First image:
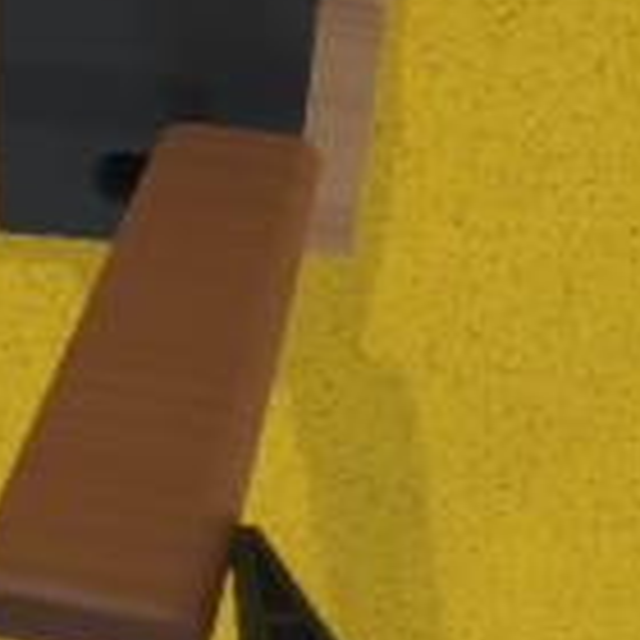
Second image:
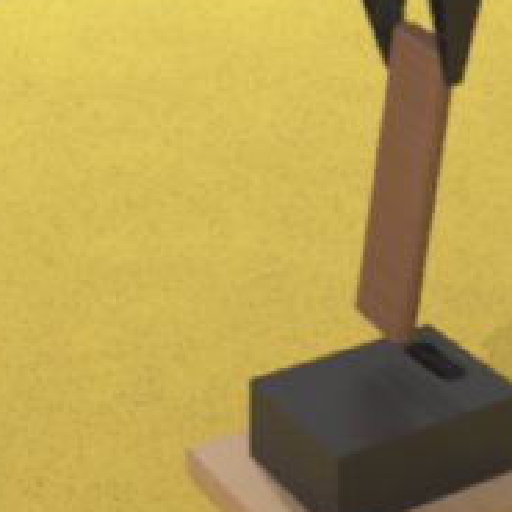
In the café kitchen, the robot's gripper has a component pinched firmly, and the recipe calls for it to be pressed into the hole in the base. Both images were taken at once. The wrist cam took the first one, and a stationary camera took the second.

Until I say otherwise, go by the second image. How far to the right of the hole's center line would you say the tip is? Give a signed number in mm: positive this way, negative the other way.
-18.3
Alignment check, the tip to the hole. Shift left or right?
right
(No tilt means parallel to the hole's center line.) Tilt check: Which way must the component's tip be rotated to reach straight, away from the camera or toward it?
The tip must be rotated 5° toward the camera.
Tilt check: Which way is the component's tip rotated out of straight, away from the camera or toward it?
The tip is rotated 5° away from the camera.
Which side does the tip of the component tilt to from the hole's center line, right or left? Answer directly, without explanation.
left
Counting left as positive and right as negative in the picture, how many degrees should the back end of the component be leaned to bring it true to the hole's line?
7°
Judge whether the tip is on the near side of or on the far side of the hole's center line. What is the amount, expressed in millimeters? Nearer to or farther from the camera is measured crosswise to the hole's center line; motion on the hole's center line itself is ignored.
2.2 mm to the far side
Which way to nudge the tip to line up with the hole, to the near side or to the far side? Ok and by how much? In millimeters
2.2 mm to the near side
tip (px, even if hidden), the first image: (240, 153)
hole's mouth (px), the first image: (170, 184)
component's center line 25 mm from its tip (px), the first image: (215, 228)
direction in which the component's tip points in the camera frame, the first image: [0.25, -0.58, 0.77]
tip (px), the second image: (384, 323)
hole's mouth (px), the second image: (435, 360)
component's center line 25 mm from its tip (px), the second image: (393, 260)
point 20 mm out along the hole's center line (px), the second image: (436, 307)
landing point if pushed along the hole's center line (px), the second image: (383, 356)
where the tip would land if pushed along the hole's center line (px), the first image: (241, 123)
